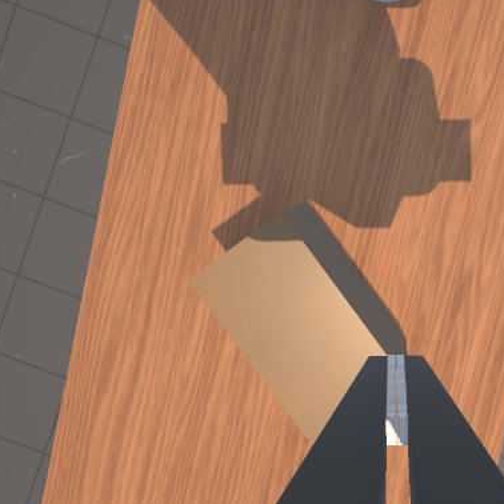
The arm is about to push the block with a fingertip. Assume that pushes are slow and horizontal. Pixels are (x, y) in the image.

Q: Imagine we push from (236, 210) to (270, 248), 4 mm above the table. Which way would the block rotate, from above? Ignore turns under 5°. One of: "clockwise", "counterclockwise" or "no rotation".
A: no rotation
